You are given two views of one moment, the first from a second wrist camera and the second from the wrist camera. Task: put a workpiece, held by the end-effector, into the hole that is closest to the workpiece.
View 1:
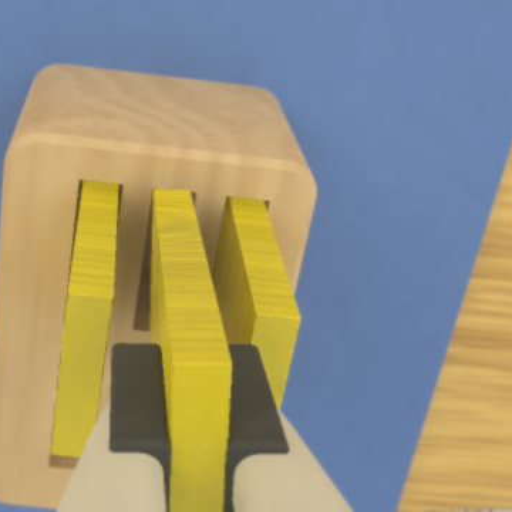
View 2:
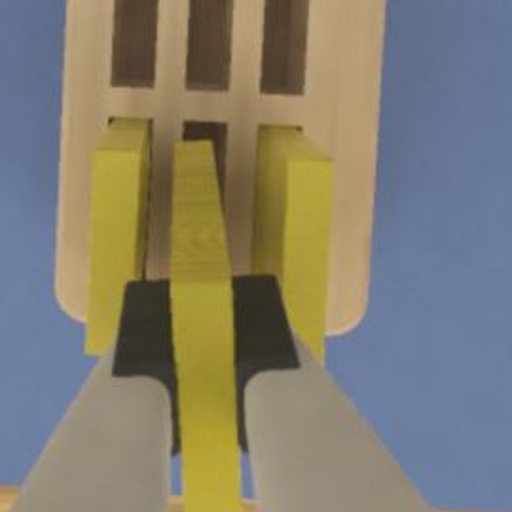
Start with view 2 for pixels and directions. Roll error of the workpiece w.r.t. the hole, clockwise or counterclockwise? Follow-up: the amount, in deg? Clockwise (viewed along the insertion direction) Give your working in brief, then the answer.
Across its tip, its midline runs from (179, 221) to (215, 219)
Matched to the hole, that would run from (179, 219) to (215, 221)
So it's rolled about 6° counterclockwise
Answer: counterclockwise, 6°

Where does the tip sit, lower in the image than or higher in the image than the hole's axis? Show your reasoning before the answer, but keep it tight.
Tip at (197, 220), hole at (201, 205)
Gap along the axis ≈ 3.6 mm
Pushed straight in, it lands at (196, 216)
Its miss has a component of 10.9 px down in the image
Scale that way ≈ 5.39 px/mm
Offset = 10.9 / 5.39 = 2.0 mm
Answer: lower

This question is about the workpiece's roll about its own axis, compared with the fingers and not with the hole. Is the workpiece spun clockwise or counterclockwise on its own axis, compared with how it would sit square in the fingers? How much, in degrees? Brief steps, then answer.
Across its tip, its midline runs from (179, 221) to (215, 219)
Square in the fingers, that would run from (179, 221) to (215, 219)
So it's rolled about 0°
Answer: 0°

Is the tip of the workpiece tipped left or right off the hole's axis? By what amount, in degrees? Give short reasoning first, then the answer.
Tip at (197, 220)
50 mm back along its center line: (204, 352)
If it were straight, that would be at (207, 306)
The difference has a component of 2.8 px left
At about 8.03 px/mm, that's 2.8 / 8.03 = 0.3 mm
Its rear end leans asin(0.3 / 50) = 0° that way
Answer: 0°

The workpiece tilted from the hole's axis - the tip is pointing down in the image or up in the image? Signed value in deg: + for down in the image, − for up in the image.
-7

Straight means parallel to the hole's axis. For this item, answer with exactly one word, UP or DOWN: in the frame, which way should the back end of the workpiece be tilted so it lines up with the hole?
UP

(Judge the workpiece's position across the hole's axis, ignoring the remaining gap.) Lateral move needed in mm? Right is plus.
0.8 mm
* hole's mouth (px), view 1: (163, 263)
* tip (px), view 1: (169, 264)
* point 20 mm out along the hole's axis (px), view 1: (166, 322)
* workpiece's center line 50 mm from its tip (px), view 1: (189, 413)
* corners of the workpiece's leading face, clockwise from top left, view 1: (153, 188), (189, 188), (184, 336), (149, 335)
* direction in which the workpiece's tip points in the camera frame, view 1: [0.00, -0.28, 0.96]
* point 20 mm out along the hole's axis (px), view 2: (204, 230)
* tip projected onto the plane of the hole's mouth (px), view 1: (168, 254)

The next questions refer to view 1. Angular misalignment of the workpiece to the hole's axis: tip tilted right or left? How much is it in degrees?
left, 1°
